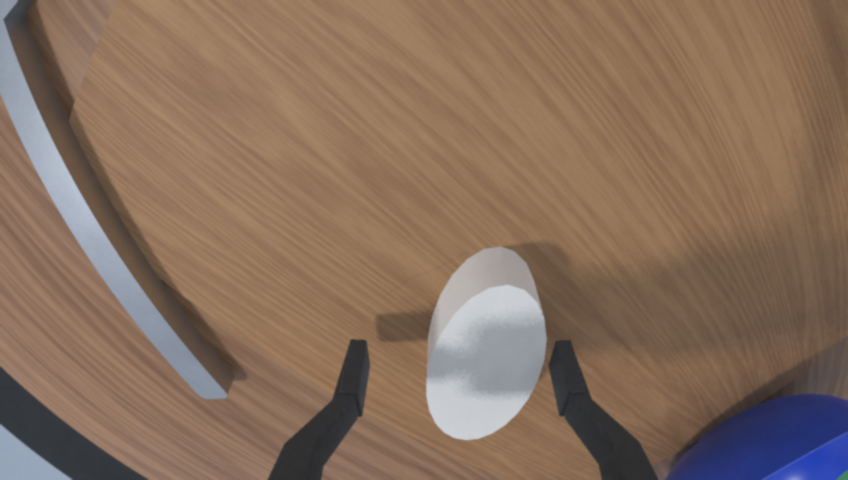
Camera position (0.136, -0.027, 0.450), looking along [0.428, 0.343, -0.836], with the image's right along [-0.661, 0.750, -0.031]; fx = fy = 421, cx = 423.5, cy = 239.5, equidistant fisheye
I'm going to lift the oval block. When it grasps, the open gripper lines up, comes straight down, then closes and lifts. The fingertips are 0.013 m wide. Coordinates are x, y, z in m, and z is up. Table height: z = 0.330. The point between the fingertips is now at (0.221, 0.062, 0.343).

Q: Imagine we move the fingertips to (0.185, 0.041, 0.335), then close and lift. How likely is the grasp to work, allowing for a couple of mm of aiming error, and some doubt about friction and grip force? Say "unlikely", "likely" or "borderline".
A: borderline

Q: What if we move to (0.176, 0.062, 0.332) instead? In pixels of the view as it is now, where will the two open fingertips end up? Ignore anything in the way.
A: (447, 268) and (633, 268)

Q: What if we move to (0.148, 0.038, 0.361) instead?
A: (457, 218) and (704, 224)
